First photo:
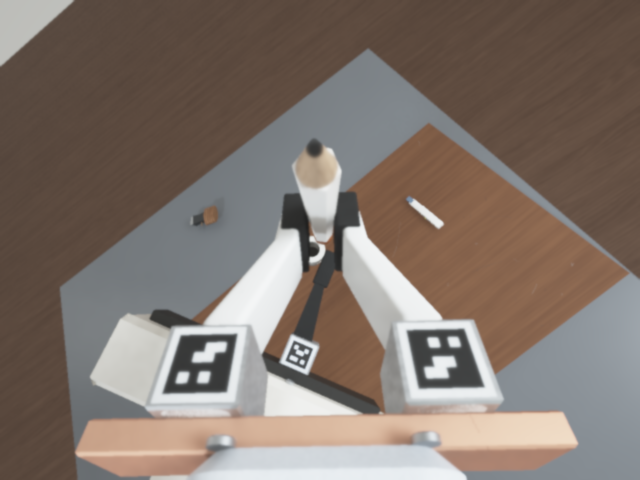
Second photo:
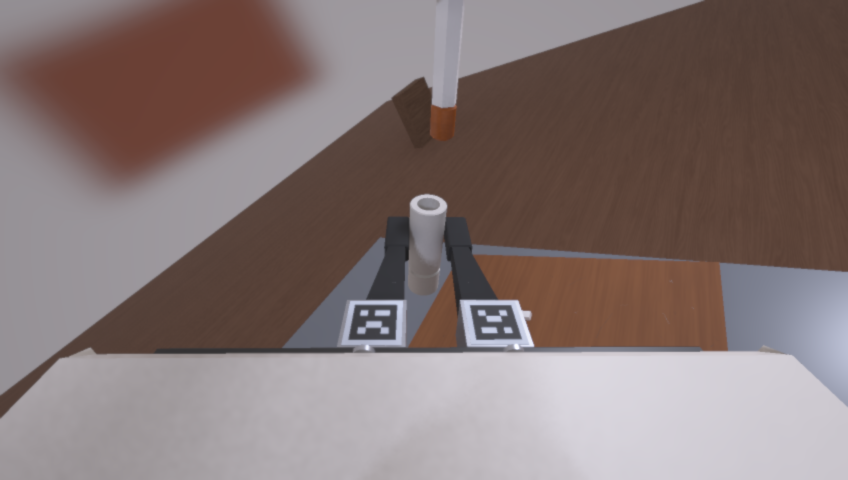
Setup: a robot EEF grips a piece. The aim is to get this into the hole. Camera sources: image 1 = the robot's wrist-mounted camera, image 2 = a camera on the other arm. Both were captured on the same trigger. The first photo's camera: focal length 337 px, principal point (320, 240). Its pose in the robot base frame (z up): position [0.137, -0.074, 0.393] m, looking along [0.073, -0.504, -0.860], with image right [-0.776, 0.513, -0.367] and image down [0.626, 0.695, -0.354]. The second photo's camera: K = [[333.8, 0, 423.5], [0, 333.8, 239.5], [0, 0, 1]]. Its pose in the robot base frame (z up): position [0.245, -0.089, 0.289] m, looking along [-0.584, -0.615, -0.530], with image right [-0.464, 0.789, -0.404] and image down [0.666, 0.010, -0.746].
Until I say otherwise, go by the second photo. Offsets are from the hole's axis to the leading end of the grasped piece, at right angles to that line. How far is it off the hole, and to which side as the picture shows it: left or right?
3.1 mm to the right

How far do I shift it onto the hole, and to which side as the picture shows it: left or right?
3.1 mm to the left

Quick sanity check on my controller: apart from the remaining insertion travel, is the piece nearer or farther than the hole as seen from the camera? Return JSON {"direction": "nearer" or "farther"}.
{"direction": "farther"}

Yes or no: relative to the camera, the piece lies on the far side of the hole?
Yes

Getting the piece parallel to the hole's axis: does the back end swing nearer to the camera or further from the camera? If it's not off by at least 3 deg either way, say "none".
none
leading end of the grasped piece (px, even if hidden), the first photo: (322, 236)
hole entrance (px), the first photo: (311, 249)
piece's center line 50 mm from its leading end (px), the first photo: (321, 220)
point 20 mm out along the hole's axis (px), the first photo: (311, 245)
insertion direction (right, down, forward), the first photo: [-0.01, 0.12, 0.99]
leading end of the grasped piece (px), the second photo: (441, 136)
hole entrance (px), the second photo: (428, 204)
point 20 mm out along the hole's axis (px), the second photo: (431, 157)
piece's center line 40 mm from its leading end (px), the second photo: (450, 2)
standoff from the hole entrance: 25.3 mm
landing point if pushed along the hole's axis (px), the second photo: (436, 196)
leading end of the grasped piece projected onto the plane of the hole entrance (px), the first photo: (321, 242)

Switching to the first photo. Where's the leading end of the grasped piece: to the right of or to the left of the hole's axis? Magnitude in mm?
right, 5.6 mm
